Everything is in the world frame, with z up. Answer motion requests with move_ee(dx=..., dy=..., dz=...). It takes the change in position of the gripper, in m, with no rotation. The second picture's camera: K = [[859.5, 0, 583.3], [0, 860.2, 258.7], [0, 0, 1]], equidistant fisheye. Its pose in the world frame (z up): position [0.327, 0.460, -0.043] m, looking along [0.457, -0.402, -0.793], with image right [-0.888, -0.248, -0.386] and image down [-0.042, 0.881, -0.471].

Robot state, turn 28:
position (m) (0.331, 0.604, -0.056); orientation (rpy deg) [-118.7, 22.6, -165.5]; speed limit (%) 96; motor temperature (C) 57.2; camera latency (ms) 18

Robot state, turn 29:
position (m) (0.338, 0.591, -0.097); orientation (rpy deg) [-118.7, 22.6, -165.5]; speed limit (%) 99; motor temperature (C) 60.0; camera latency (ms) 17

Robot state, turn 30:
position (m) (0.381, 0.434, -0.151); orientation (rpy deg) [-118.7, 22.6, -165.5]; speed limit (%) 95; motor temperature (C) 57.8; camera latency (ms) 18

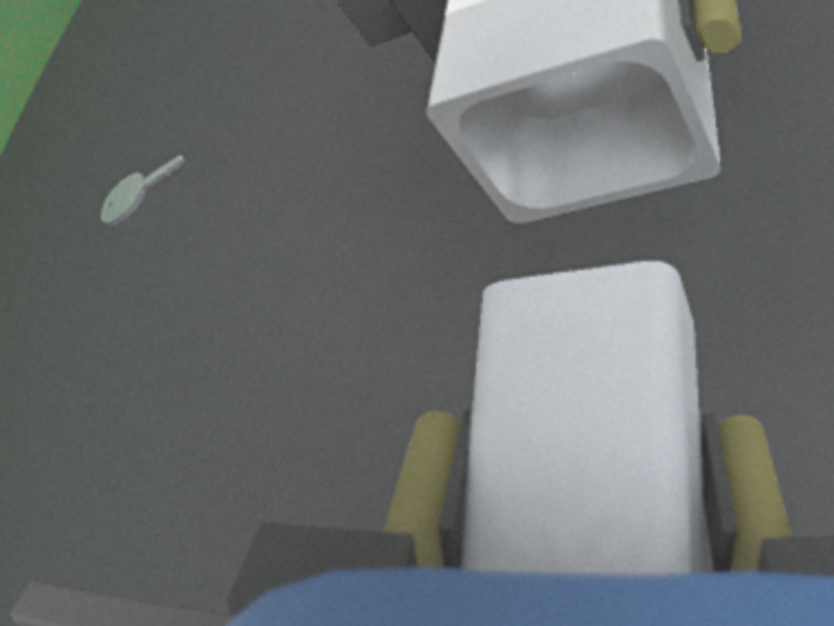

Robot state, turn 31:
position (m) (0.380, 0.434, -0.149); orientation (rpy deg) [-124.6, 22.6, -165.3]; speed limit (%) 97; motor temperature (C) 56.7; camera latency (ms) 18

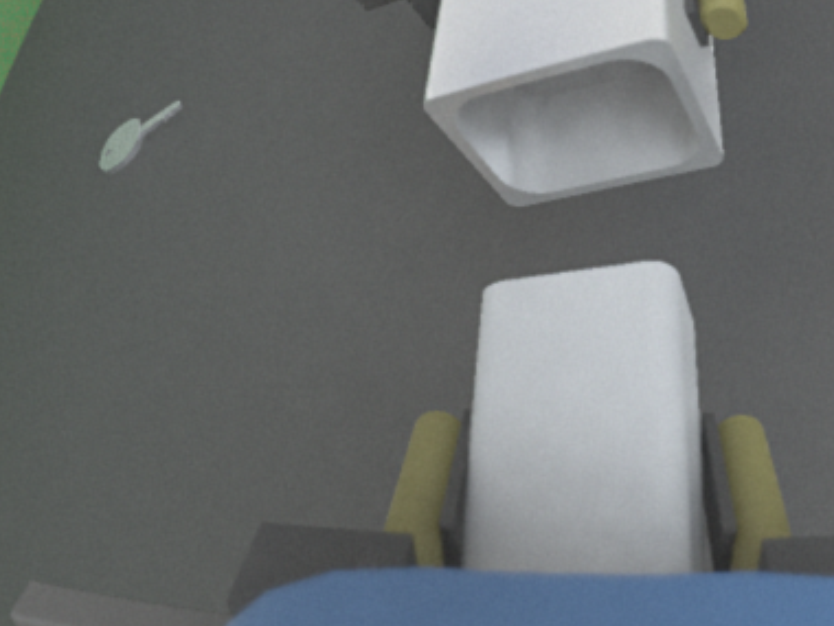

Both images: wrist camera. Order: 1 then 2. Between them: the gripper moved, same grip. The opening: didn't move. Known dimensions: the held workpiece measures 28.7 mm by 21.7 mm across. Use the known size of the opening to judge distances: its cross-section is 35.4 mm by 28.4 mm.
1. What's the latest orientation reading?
[-124.6, 22.6, -165.3]

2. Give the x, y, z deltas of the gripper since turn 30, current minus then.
(-0.001, 0.000, 0.002)

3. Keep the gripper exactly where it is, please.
move_ee(dx=0.000, dy=0.000, dz=0.000)
